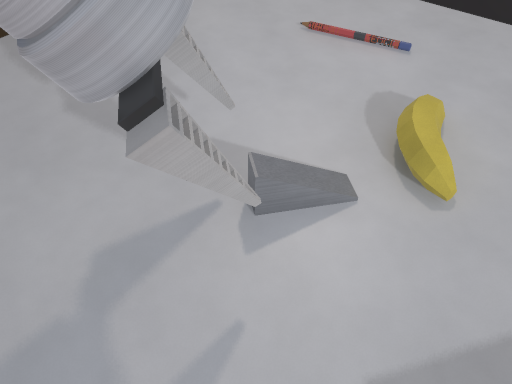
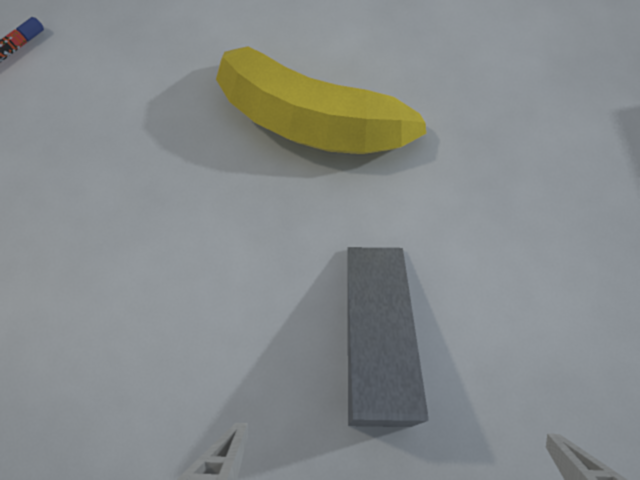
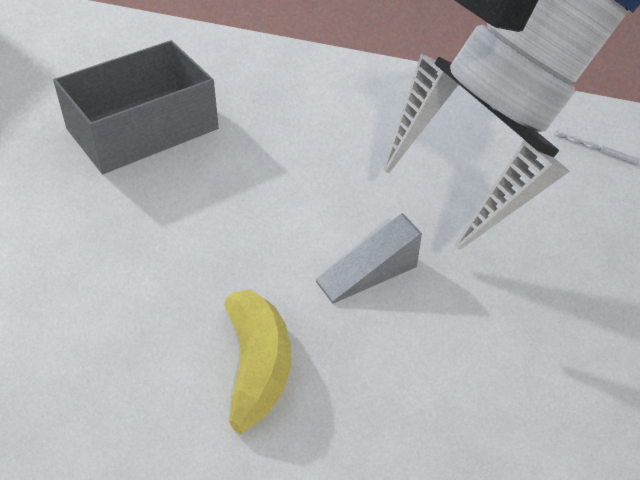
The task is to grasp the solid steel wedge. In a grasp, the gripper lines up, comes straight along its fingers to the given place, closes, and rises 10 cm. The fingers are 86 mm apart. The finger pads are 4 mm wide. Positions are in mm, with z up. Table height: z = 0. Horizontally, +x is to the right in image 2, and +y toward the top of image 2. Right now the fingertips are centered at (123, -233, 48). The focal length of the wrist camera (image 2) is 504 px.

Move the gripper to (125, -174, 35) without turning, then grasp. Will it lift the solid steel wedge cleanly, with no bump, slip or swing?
No.

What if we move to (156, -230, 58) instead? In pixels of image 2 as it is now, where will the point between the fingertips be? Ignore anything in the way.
(521, 419)

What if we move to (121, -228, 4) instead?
(375, 423)

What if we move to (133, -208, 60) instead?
(429, 337)

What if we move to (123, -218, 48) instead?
(393, 381)
